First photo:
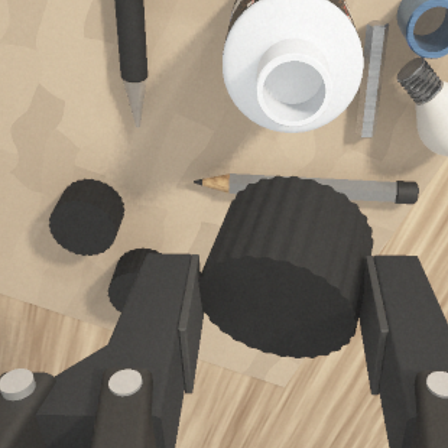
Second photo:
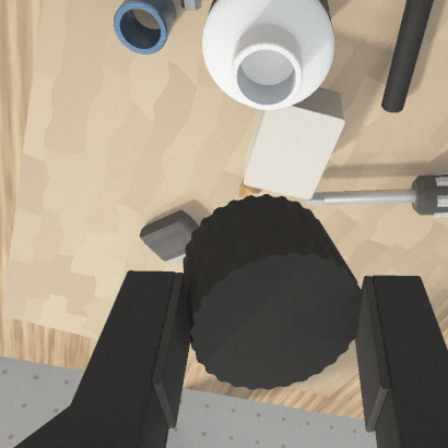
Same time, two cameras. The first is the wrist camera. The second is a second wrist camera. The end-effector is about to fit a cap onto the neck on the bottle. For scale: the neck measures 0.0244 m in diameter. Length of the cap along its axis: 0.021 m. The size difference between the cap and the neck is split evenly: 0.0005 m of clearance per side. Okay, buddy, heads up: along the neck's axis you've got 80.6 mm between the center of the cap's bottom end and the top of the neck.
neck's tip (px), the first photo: (294,92)
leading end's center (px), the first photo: (299,232)
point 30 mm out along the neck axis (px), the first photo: (296,132)
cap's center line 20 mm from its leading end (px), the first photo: (276,308)
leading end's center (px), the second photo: (257,259)
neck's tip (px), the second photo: (266,78)
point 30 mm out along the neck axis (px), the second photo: (263,127)
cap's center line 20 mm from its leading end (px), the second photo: (279,323)
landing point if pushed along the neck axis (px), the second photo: (268,80)
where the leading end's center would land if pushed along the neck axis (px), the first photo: (292,89)
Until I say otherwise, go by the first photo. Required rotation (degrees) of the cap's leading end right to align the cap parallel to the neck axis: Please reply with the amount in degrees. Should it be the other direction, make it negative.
-15
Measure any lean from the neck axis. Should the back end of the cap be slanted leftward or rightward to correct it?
It should be slanted rightward.
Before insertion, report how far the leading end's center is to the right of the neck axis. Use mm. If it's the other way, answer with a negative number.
-0.6
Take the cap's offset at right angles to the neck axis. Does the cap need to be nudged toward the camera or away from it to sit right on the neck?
Away from it
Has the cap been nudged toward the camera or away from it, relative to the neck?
Toward it
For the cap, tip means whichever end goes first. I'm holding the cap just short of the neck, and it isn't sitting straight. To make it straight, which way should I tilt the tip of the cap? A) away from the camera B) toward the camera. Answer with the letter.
A
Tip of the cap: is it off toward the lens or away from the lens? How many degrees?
Toward the lens, 12°
